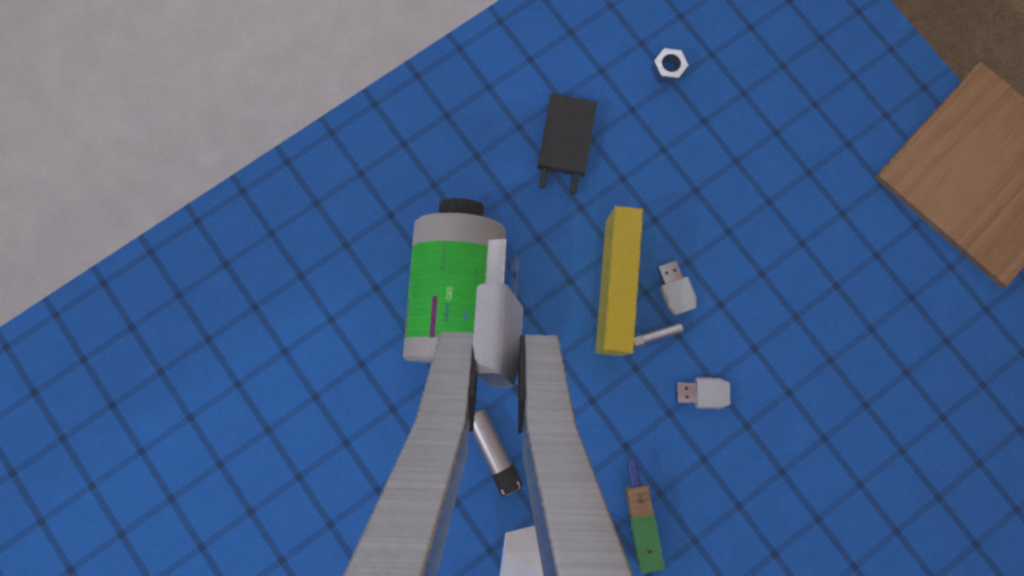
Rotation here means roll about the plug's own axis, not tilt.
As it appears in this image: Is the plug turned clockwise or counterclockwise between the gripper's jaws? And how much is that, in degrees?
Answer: counterclockwise, 16°
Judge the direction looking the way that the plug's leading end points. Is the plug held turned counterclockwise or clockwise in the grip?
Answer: counterclockwise
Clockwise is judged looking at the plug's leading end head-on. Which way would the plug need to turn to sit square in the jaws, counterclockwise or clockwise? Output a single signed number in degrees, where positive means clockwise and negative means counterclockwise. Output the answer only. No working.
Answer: -16
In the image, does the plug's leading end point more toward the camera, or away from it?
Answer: away
